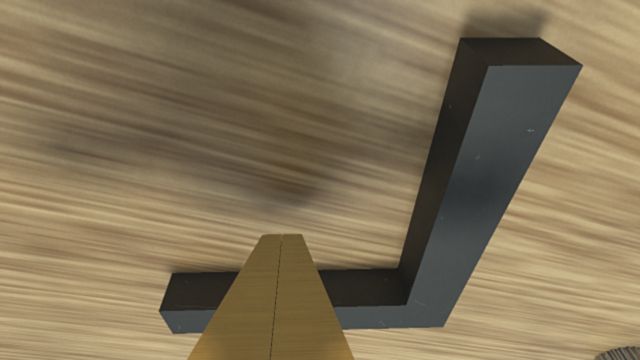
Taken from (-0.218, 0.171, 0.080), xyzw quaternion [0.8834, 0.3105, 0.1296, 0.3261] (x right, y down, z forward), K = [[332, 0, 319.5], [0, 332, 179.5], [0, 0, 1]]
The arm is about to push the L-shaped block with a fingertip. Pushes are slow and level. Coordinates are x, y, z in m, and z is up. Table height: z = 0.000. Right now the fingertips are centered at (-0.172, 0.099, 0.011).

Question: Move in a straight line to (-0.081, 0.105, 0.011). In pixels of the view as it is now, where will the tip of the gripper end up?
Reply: (463, 310)

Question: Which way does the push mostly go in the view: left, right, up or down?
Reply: right

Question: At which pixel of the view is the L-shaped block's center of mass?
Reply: (365, 263)

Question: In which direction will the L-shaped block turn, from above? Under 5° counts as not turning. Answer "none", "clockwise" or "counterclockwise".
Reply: none
